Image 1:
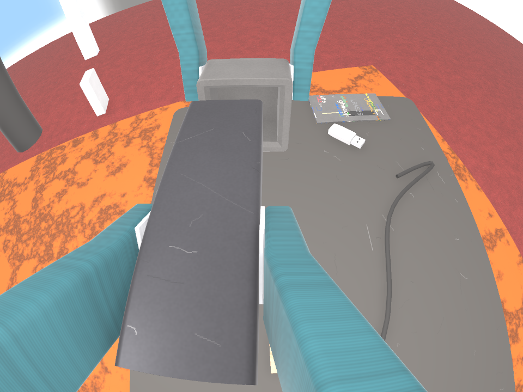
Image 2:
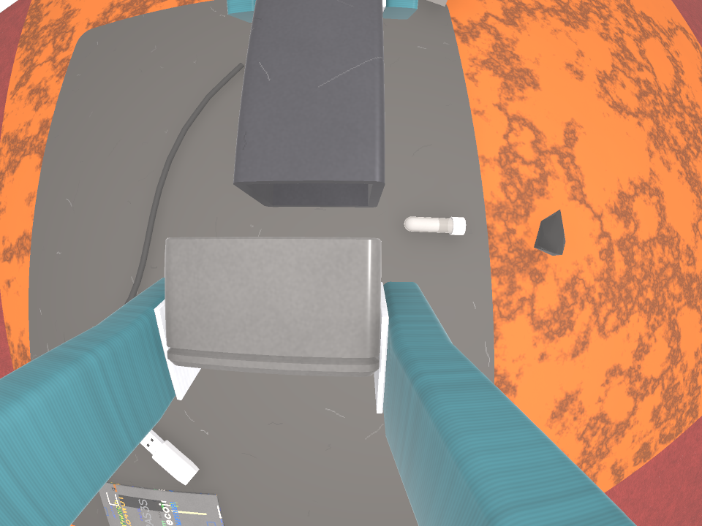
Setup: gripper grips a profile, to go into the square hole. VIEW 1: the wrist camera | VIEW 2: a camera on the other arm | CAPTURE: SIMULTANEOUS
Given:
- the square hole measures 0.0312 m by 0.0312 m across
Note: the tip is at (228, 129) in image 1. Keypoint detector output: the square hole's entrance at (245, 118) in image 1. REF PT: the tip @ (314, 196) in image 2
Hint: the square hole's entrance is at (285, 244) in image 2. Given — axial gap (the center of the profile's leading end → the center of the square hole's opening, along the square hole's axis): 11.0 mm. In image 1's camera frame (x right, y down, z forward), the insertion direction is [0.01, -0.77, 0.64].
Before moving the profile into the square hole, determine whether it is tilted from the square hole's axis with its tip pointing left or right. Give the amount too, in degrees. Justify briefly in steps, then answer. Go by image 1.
Tip at (228, 129)
50 mm back along its center line: (212, 227)
If it were straight, that would be at (212, 227)
The difference has a component of 0.7 px left
At about 3.22 px/mm, that's 0.7 / 3.22 = 0.2 mm
Its rear end leans asin(0.2 / 50) = 0° that way
=> 0°
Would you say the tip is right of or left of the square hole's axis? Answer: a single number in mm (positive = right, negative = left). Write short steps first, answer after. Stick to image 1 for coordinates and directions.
Tip at (228, 129), square hole at (245, 118)
Gap along the axis ≈ 11.0 mm
Pushed straight in, it lands at (230, 115)
Its miss has a component of 15.0 px left
Scale that way ≈ 2.15 px/mm
Offset = 15.0 / 2.15 = 7.0 mm
=> -7.0
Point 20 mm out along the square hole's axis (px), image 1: (242, 145)
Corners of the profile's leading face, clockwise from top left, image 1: (189, 101), (263, 99), (262, 155), (199, 155)
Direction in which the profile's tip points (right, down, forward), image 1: [0.02, -0.77, 0.64]
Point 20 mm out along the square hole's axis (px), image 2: (288, 160)
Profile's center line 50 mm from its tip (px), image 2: (322, 18)
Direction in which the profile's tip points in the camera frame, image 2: [-0.02, 1.00, -0.01]
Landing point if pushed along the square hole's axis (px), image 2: (313, 244)
